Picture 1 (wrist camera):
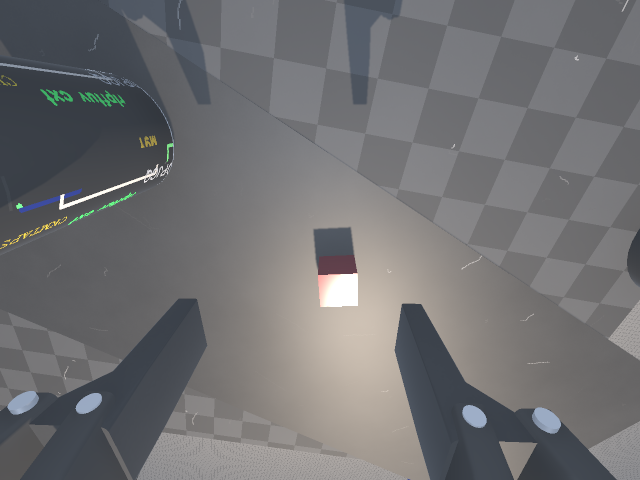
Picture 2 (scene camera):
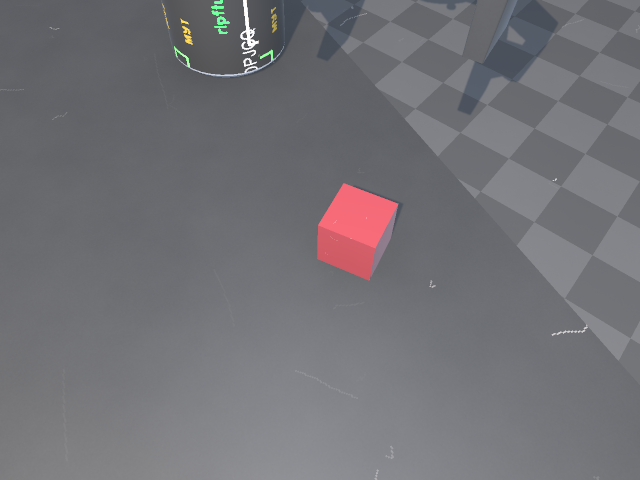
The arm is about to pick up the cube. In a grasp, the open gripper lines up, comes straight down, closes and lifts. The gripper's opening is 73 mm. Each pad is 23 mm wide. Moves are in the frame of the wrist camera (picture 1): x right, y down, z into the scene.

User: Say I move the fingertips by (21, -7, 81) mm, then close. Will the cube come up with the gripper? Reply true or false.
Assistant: true

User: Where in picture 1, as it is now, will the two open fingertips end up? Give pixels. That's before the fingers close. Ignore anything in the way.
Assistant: (285, 277) and (395, 279)
